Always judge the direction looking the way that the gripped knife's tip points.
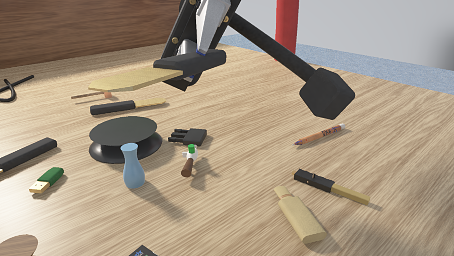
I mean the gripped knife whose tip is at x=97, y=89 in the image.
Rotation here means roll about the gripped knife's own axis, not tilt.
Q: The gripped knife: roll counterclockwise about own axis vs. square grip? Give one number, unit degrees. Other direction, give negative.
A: -31
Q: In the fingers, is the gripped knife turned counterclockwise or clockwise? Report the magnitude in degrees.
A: Clockwise, 31°
